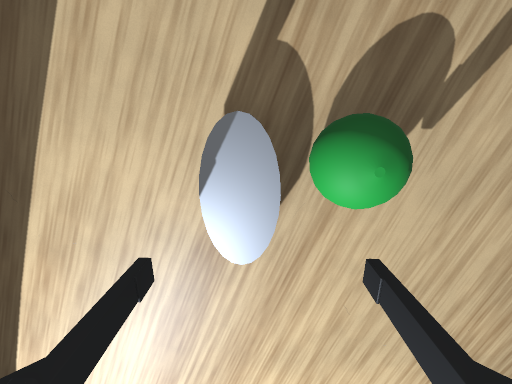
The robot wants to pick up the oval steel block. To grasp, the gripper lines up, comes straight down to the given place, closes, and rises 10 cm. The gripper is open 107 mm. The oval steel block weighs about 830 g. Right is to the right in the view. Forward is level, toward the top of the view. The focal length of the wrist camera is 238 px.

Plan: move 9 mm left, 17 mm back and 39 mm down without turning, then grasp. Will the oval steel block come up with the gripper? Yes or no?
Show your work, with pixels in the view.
Open fingertips: (167, 255) and (323, 256)
Their height above the table: 20 mm
Way in: clear.
The fingers overlap it by 11 mm from their tips.
They meet a corner or a slope.
That's too steep for friction to hold.
Answer: No

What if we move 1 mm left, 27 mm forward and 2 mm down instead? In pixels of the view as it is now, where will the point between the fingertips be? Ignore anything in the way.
(257, 220)

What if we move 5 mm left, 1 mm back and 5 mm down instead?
(249, 266)

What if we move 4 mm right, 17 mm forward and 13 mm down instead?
(265, 228)

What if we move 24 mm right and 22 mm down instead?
(298, 247)

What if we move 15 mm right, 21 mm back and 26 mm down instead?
(280, 273)

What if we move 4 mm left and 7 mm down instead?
(249, 262)

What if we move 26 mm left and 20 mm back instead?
(209, 302)

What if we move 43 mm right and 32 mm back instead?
(337, 320)
